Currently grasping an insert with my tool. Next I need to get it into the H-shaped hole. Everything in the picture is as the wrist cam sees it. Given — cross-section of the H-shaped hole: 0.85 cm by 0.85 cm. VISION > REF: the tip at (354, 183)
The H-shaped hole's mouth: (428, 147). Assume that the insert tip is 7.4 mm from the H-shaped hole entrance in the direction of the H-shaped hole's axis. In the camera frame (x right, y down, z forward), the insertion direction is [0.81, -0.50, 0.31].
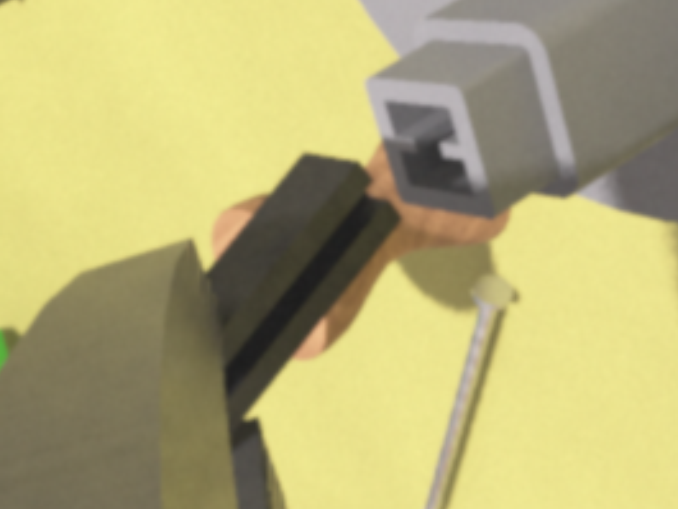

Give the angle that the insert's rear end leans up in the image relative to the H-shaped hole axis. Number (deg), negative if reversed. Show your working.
Tip at (354, 183)
10 mm back along its center line: (284, 270)
If it were straight, that would be at (265, 237)
The difference has a component of 37.7 px down in the image
At about 11.69 px/mm, that's 37.7 / 11.69 = 3.2 mm
Its rear end leans asin(3.2 / 10) = 19° that way, so its tip points up in the image
=> -19
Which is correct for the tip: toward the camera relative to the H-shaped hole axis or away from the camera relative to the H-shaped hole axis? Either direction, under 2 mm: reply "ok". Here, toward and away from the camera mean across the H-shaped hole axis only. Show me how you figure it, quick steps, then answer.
Tip at (354, 183), H-shaped hole at (428, 147)
Gap along the axis ≈ 7.4 mm
Pushed straight in, it lands at (416, 145)
Its miss has a component of 8.4 px away from the camera
Scale that way ≈ 6.54 px/mm
Offset = 8.4 / 6.54 = 1.3 mm
=> ok
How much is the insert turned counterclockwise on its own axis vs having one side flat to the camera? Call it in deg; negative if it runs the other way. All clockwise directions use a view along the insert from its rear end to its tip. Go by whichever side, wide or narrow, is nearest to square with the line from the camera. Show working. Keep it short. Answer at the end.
Across its tip, its midline runs from (331, 154) to (376, 211)
Square to the camera, that would run from (320, 157) to (388, 209)
So it's rolled about 35° clockwise
=> -35
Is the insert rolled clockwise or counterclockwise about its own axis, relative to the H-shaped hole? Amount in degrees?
Clockwise, 1 degree
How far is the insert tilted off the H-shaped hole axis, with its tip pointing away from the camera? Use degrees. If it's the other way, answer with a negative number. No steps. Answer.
-9
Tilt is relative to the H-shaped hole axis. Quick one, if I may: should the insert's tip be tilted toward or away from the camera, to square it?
Away
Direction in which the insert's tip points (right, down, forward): [0.63, -0.76, 0.15]
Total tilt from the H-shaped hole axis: 21 degrees
